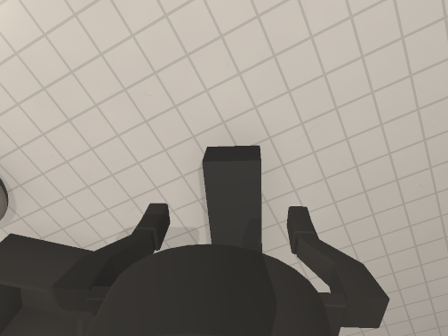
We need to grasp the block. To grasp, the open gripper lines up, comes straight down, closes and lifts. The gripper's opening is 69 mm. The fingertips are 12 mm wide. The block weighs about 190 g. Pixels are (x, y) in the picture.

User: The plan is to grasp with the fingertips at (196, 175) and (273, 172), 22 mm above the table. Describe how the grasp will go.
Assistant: It's held firmly, and lifts cleanly.
